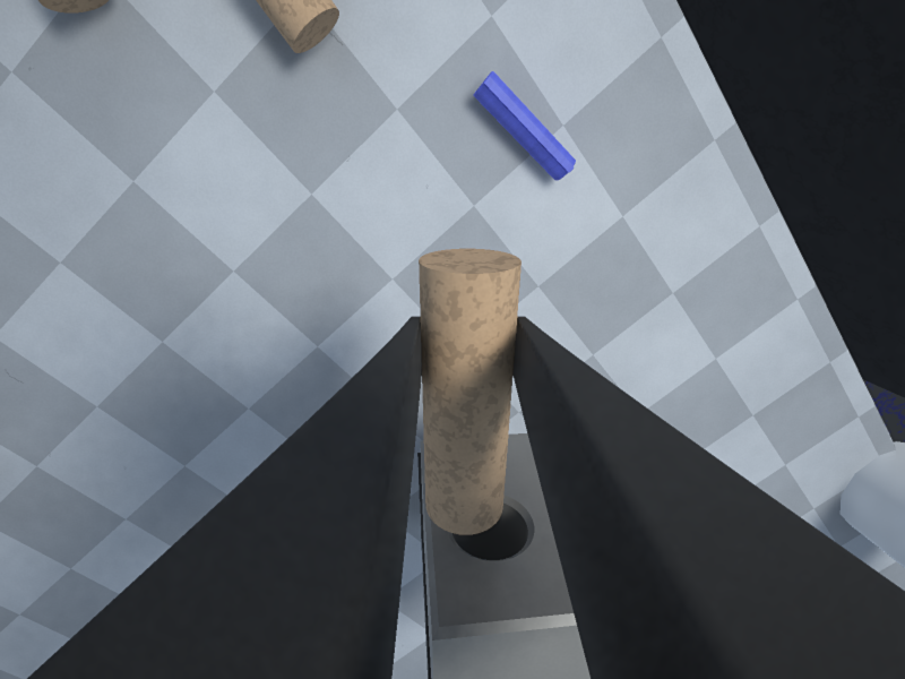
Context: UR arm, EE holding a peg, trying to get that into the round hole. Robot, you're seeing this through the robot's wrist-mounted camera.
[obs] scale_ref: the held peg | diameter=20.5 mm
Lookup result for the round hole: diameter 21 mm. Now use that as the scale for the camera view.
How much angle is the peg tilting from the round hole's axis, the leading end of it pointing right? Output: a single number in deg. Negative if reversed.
-1

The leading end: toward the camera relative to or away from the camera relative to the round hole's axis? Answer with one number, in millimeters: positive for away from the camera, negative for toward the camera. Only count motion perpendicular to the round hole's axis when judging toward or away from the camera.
-1.6

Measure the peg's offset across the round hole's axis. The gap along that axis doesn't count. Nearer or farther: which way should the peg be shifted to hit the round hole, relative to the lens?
Farther

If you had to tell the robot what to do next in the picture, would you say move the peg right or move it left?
I'd say move it right.

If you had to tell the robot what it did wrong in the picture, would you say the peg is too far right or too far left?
I'd say it's too far left.

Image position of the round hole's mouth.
(489, 523)

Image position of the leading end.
(464, 502)

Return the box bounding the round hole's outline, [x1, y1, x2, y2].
[451, 495, 528, 555]

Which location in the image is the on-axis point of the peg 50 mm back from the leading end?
(468, 329)

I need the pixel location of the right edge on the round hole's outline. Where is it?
(528, 525)

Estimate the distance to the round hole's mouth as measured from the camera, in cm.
12.6 cm

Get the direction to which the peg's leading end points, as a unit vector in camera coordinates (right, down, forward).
[0.00, 0.91, 0.41]

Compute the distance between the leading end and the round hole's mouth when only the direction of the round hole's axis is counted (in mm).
8.3 mm

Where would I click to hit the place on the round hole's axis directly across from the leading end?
(490, 499)

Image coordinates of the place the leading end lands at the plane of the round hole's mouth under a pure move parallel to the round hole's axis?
(463, 526)
